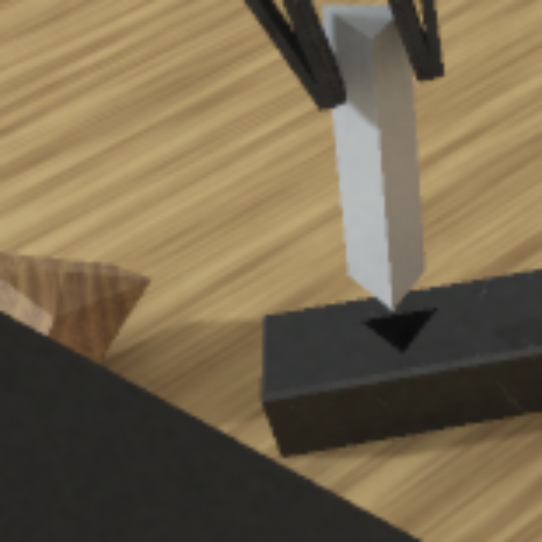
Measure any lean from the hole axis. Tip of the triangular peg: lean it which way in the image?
Right

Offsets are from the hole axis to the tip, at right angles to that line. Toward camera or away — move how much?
3.6 mm away from the camera.

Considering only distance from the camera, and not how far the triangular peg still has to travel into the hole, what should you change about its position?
Move it farther from the camera

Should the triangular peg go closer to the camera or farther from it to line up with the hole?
Farther
